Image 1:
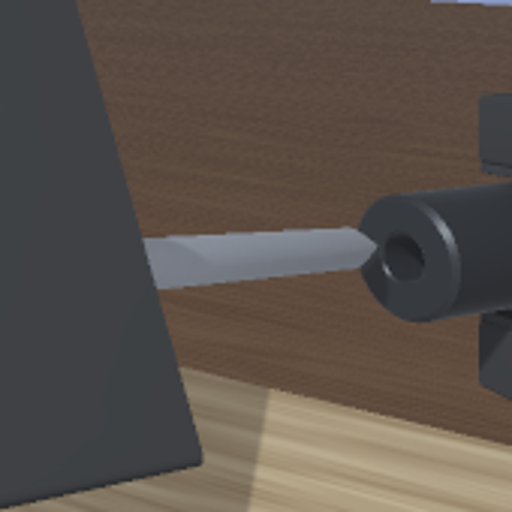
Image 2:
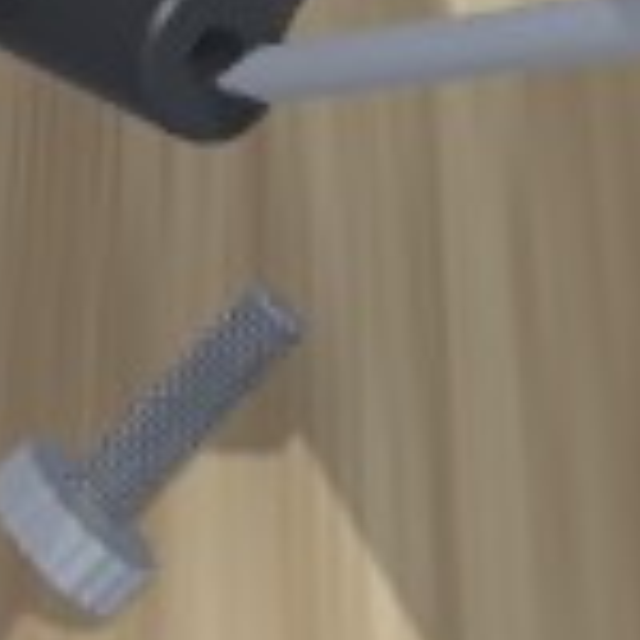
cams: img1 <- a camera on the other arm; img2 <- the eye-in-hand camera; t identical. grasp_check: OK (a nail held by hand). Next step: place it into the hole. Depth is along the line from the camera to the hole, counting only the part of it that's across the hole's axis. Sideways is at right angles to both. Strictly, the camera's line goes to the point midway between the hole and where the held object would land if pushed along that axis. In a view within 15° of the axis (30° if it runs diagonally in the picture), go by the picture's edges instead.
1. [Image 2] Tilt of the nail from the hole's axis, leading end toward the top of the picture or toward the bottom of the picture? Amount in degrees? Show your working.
Leading end at (218, 82)
20 mm back along its center line: (495, 42)
If it were straight, that would be at (506, 211)
The difference has a component of 150.6 px toward the top of the picture
At about 22.54 px/mm, that's 150.6 / 22.54 = 6.7 mm
Its back end leans asin(6.7 / 20) = 20° that way, so its leading end points toward the bottom of the picture
=> 20° down
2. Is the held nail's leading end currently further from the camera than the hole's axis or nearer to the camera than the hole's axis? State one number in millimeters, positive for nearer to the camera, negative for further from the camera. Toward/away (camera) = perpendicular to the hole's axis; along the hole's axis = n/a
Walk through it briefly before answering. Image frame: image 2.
Image 2: leading end at (218, 82), hole at (219, 61)
Image 1: leading end at (374, 246), hole at (401, 258)
Let g be the gap along the axis, d the offset away from image 2's camera, and s the offset downward in image 2
s ≈ 1.0 mm
In image 2 it looks 0.3 mm out along the axis: 0.64 g + 0.77 d = 0.3
In image 1 it looks -1.1 mm across the axis (down is positive): 0.95 d - 0.3 s = -1.1
Solving: g = 1.5 mm, d = -0.8 mm
=> +0.8
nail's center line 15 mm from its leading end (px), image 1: (274, 254)
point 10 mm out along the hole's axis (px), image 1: (295, 273)
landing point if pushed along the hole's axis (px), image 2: (200, 74)
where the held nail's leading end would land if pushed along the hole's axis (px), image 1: (389, 244)
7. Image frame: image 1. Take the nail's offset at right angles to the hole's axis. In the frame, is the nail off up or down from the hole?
up
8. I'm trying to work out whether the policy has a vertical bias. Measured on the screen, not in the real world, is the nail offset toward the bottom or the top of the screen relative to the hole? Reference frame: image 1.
Top
